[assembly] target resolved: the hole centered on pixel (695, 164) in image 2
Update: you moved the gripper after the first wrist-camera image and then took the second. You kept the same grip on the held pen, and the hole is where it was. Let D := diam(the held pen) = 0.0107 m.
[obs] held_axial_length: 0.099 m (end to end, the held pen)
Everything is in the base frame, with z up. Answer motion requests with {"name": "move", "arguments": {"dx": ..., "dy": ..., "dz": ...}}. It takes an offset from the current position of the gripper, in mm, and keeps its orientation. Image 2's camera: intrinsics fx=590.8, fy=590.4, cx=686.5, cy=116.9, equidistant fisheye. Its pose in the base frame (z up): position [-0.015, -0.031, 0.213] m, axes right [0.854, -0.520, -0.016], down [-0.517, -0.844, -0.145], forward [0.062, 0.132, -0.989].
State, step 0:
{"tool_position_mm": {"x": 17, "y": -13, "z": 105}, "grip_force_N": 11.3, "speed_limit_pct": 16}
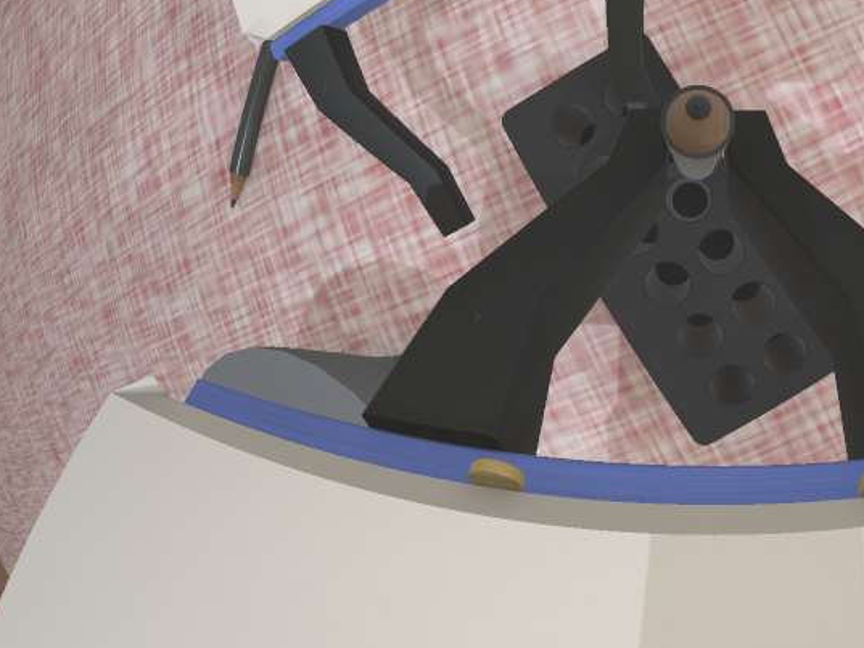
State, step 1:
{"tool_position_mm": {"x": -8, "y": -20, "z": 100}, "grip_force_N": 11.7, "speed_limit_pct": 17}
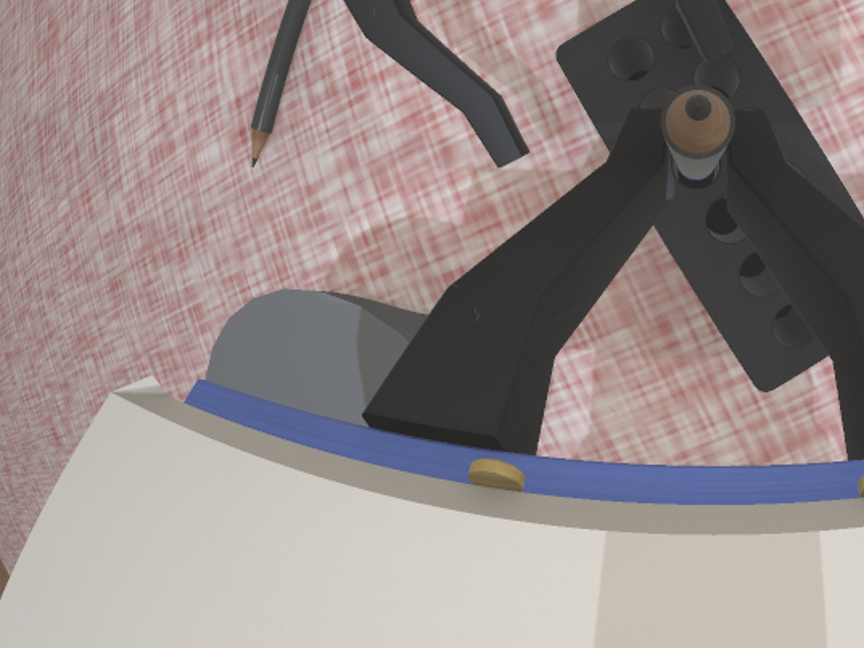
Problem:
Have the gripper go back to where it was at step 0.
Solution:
{"name": "move", "arguments": {"dx": 25, "dy": 7, "dz": 5}}
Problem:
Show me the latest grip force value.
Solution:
11.7 N
